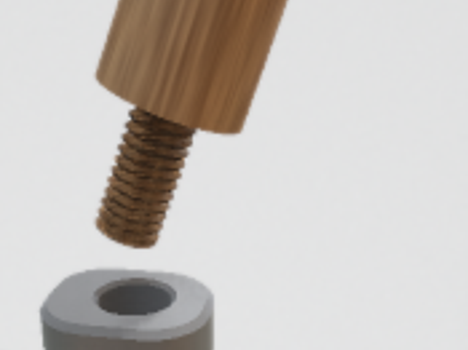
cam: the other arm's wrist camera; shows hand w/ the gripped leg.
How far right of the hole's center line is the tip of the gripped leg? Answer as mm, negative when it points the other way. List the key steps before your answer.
Tip at [125, 233], hole at [134, 296]
Gap along the axis ≈ 9.2 mm
Pushed straight in, it lands at [127, 290]
Its miss has a component of 6.8 px left
Scale that way ≈ 6.5 px/mm
Offset = 6.8 / 6.5 = 1.0 mm
Final answer: -1.0
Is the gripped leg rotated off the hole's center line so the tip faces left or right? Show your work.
Tip at [125, 233]
30 mm back along its center line: [197, 20]
If it were straight, that would be at [115, 6]
The difference has a component of 81.3 px right
At about 7.88 px/mm, that's 81.3 / 7.88 = 10.3 mm
Its back end leans asin(10.3 / 30) = 20° that way, so its tip points left
Final answer: Left
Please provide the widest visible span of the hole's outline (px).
74
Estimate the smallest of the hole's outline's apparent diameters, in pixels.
33
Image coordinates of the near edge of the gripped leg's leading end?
[125, 246]
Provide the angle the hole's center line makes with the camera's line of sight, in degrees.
64
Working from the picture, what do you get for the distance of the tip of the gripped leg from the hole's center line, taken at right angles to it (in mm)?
2.2
